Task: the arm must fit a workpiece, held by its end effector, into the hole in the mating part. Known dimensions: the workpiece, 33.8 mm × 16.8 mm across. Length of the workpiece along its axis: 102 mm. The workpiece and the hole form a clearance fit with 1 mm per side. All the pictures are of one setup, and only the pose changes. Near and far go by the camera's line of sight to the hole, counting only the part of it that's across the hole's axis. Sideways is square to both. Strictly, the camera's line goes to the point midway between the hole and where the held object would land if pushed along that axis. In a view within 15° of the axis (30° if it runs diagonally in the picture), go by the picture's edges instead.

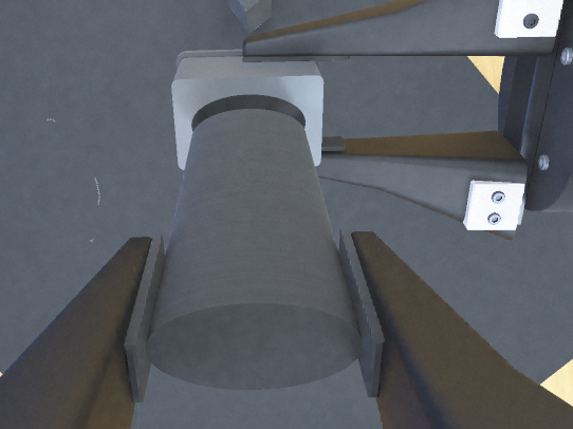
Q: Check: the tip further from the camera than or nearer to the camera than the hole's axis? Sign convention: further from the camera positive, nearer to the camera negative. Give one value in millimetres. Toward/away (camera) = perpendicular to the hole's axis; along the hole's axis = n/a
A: 0.0

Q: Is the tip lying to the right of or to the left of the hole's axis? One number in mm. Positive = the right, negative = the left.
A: 0.0

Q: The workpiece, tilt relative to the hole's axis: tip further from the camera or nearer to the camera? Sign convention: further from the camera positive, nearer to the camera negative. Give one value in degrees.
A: 0

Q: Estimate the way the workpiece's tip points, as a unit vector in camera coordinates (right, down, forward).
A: [0.00, -0.50, 0.87]

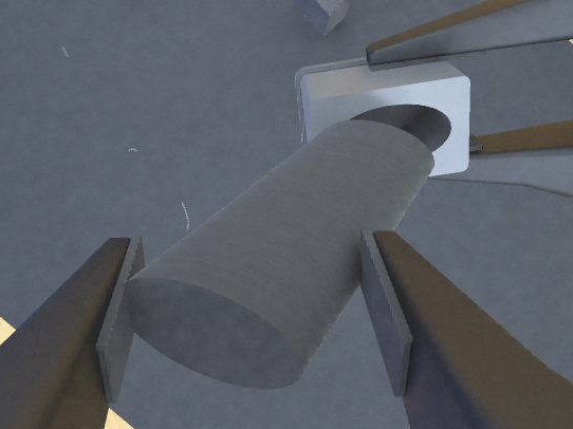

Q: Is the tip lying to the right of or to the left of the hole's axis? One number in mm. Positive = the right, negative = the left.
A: -5.6

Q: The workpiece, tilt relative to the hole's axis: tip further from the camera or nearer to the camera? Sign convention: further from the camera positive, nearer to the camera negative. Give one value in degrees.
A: 17

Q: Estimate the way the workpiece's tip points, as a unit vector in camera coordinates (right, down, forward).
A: [0.44, -0.42, 0.79]

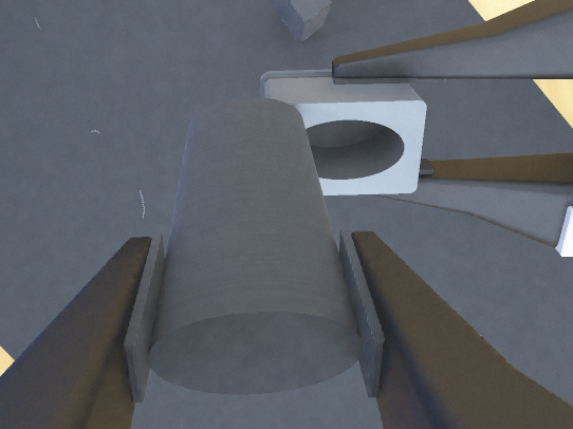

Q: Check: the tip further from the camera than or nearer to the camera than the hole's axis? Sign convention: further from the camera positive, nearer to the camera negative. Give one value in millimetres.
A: -15.1

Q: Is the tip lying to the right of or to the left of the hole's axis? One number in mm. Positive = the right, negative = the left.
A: -26.9

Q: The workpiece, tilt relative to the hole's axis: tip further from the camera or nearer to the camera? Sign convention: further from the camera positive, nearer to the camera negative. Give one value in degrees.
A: -3

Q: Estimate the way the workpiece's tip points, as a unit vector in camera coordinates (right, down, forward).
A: [-0.01, -0.54, 0.84]
